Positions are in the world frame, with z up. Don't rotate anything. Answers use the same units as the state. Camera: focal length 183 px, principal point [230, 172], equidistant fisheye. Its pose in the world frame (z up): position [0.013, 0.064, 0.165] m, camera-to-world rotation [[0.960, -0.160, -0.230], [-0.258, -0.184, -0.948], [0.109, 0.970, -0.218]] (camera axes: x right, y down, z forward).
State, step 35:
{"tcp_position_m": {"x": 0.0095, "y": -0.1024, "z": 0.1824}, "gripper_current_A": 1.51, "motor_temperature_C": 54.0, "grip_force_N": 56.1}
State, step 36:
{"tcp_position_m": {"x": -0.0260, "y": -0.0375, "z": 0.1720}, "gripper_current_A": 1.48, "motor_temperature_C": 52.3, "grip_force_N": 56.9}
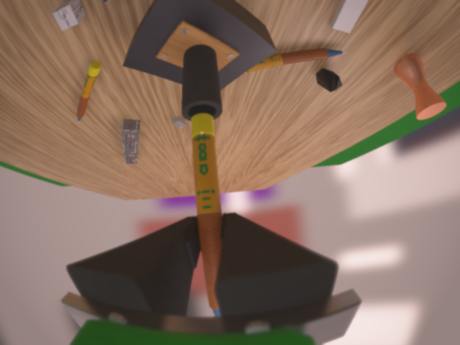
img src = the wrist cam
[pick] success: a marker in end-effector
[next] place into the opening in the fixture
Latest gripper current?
1.48 A
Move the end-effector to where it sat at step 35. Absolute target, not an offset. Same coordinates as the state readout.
{"x": 0.0095, "y": -0.1024, "z": 0.1824}
